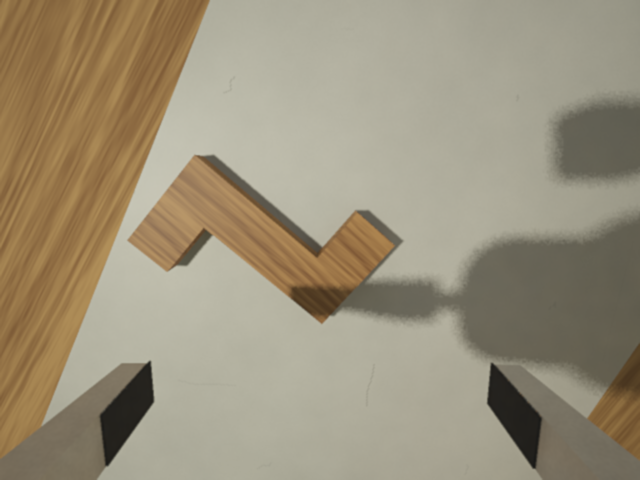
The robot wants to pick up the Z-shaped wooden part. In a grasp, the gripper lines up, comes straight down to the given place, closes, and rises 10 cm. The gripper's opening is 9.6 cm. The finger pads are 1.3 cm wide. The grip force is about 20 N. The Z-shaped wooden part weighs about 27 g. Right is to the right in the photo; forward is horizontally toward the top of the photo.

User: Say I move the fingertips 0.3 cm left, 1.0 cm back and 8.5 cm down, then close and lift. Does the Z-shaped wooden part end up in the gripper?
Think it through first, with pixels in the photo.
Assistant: Open fingertips: (221, 307) and (408, 308)
Their height above the table: 0.5 cm
Way in: clear.
The fingers overlap it by 0.7 cm from their tips.
They only catch its edge, so the first finger pushes it aside.
Answer: No.
